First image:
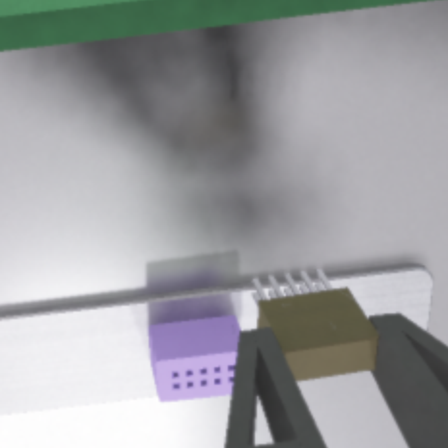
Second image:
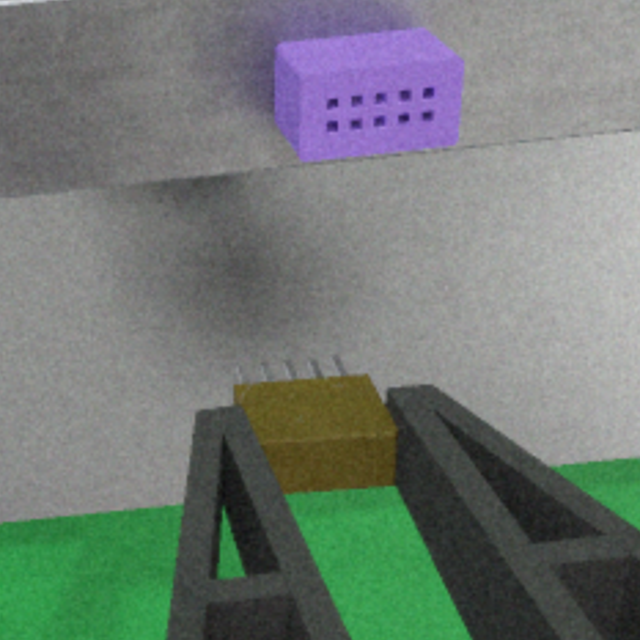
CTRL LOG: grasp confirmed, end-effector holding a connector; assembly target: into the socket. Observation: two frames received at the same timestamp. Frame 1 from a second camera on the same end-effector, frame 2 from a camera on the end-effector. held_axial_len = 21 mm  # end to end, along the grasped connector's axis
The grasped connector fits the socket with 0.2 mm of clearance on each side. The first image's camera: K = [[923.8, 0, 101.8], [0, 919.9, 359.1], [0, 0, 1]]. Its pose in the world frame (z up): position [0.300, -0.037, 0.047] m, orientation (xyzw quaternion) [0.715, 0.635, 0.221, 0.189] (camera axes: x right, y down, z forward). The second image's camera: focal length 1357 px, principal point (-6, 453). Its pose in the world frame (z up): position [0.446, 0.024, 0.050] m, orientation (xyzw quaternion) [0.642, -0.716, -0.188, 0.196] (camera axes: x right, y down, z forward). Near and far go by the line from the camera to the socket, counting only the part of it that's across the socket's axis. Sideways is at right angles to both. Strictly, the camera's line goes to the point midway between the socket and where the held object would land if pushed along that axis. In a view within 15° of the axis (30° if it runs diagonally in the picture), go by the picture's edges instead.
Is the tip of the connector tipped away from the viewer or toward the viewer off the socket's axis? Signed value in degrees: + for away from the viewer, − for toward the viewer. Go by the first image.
-4.5
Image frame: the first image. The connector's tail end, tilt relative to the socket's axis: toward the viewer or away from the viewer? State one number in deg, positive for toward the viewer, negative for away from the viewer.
-4.5
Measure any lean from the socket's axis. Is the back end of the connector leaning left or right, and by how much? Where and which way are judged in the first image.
Right, 1.9°
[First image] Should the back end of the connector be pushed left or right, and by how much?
Left, 1.9°
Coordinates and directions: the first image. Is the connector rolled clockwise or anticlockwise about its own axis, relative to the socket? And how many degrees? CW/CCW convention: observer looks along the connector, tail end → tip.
0.0°
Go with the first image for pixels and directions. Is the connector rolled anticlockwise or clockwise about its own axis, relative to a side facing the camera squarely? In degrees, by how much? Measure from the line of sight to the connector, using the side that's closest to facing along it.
25.2° clockwise
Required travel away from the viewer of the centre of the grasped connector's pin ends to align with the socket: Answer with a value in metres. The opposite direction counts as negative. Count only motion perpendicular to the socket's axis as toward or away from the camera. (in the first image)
0.0199
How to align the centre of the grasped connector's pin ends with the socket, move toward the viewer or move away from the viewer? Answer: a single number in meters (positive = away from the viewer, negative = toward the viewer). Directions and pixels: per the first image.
0.0199
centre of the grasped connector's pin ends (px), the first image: (286, 282)
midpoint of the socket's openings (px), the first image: (203, 377)
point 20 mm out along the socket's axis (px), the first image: (224, 446)
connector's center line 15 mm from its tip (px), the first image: (317, 337)
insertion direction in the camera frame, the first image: [-0.08, -0.55, 0.83]
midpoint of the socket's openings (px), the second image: (380, 110)
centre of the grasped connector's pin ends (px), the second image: (287, 373)
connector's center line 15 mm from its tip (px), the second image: (313, 437)
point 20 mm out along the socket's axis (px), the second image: (440, 176)
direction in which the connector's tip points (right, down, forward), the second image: [0.02, -0.47, 0.88]
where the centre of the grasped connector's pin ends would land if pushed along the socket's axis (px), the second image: (265, 328)
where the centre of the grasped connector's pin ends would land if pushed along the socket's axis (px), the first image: (270, 250)
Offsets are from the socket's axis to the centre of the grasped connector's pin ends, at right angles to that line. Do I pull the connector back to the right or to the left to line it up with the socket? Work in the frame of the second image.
right
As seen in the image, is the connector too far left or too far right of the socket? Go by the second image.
Too far left
